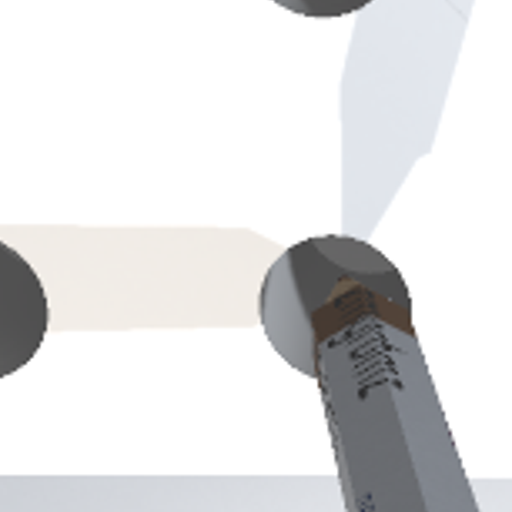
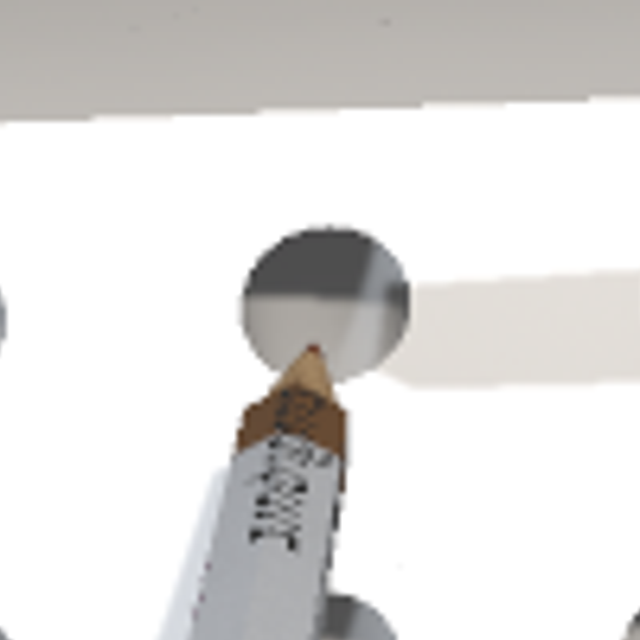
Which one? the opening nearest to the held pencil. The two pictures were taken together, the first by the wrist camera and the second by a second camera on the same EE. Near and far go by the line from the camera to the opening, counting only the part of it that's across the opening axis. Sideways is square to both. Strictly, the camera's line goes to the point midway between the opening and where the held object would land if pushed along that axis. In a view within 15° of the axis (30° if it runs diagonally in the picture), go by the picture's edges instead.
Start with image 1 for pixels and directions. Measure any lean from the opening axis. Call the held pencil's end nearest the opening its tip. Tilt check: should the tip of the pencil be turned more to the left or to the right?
right
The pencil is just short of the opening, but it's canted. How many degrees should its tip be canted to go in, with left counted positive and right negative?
-8.7°
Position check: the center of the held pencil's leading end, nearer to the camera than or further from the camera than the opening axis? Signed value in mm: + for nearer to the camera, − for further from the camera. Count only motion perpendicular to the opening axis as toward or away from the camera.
3
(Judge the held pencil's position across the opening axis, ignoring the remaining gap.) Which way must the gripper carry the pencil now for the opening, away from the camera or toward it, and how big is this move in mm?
Away from the camera, 3 mm.
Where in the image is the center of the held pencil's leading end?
[344, 280]
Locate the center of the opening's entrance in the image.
[335, 309]
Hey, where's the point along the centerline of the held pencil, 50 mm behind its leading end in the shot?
[392, 449]
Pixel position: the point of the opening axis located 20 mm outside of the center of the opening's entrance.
[316, 370]
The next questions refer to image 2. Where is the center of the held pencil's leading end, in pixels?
[313, 348]
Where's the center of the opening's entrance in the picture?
[325, 306]
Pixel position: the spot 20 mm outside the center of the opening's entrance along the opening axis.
[346, 398]
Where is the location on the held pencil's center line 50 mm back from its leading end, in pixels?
[262, 606]
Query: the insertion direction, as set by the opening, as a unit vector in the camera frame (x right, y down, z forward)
[0.01, -0.51, 0.86]
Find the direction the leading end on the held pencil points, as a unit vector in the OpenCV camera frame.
[0.17, -0.51, 0.85]
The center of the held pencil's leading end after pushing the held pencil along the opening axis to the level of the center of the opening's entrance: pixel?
[312, 342]
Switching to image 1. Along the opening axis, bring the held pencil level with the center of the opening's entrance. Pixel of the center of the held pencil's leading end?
[345, 277]
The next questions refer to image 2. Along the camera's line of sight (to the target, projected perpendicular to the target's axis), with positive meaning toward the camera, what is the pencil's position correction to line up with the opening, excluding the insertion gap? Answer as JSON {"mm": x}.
{"mm": 3}
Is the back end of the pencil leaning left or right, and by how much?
Left, 8.8°
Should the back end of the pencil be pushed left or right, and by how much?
Right, 8.8°
